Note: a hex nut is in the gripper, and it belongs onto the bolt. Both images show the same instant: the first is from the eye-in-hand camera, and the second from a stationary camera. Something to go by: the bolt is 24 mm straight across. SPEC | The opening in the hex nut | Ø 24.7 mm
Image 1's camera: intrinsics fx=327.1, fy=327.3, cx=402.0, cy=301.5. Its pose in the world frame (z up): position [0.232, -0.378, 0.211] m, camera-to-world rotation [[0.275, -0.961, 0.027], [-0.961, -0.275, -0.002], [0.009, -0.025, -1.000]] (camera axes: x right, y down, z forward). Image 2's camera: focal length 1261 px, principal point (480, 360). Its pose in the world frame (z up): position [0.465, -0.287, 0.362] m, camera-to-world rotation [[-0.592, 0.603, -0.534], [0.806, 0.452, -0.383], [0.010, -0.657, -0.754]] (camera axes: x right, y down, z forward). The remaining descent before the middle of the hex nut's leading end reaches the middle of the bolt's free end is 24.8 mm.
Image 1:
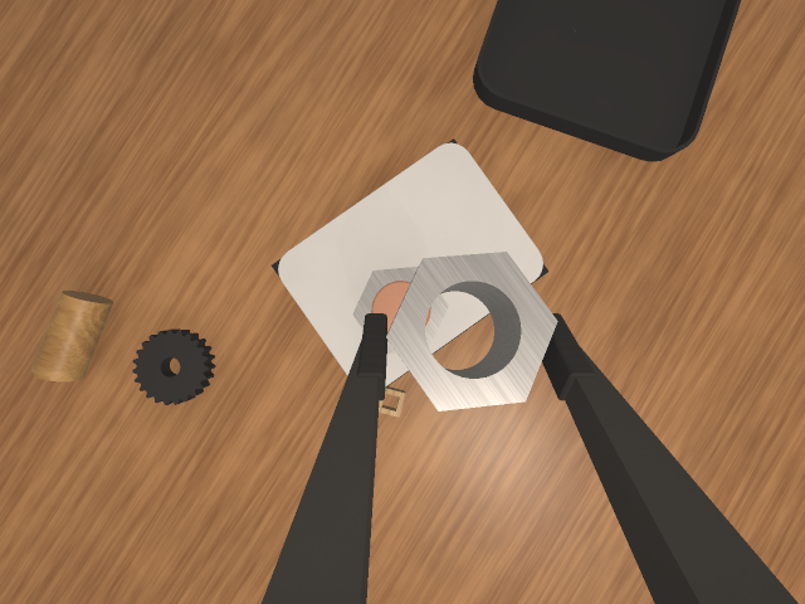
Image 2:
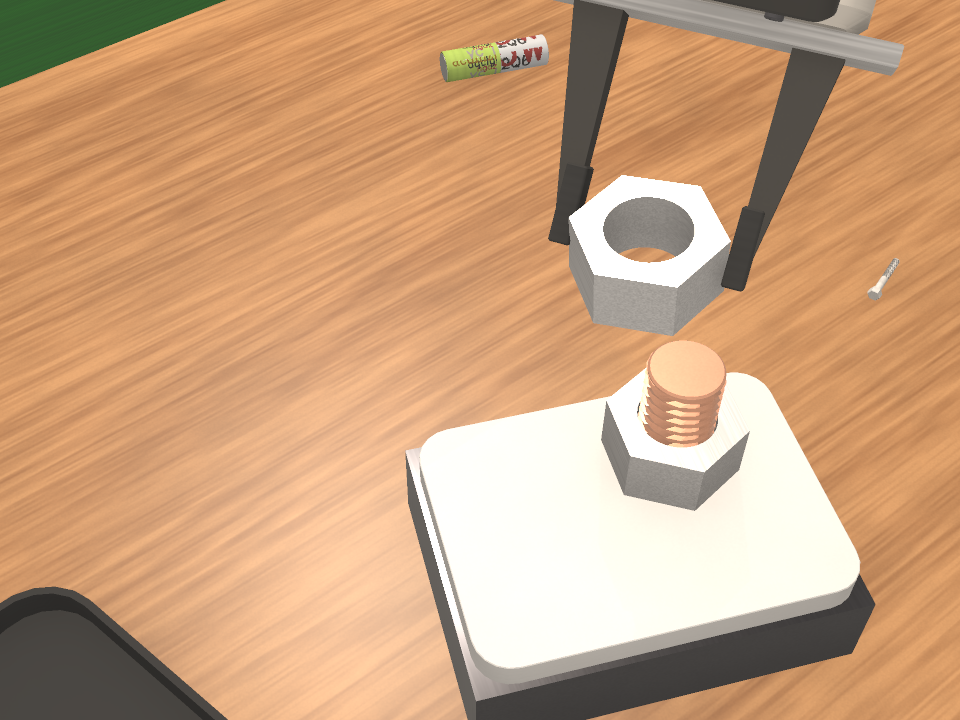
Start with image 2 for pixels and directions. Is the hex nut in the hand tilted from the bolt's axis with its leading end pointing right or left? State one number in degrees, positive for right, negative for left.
3
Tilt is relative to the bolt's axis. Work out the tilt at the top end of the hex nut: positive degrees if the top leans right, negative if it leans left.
-3°
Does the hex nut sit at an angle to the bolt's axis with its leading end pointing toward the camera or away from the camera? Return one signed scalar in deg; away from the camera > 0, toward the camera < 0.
4
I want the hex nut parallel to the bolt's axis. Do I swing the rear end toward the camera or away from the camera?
Away
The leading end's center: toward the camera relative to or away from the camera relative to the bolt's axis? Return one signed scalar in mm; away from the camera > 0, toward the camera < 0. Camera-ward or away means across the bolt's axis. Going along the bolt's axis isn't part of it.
9
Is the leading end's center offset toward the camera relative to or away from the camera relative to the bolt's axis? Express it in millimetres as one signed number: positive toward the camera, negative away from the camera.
-9
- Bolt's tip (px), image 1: (400, 310)
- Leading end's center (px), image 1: (455, 330)
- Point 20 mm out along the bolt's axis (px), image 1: (401, 310)
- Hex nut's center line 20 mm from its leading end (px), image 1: (473, 329)
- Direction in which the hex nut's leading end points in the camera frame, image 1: [-0.06, 0.10, 0.99]
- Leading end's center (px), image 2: (645, 279)
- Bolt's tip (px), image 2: (687, 368)
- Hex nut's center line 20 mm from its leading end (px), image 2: (648, 230)
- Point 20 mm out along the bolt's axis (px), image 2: (696, 321)
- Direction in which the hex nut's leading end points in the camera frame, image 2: [0.06, 0.62, 0.78]
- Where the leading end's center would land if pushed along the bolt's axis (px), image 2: (636, 337)
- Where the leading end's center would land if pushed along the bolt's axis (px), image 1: (444, 326)
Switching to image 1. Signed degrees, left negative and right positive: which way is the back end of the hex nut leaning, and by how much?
+3°
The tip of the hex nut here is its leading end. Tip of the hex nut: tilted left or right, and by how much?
Left by 3°
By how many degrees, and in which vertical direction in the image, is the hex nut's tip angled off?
4° down
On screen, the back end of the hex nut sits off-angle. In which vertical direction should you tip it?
Down
